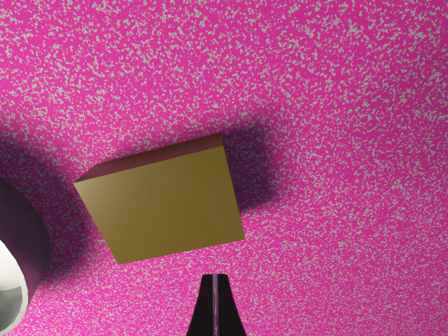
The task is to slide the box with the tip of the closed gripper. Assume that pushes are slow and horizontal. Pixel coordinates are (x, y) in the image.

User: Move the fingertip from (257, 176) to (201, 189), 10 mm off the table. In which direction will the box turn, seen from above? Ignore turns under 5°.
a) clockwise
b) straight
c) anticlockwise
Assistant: b
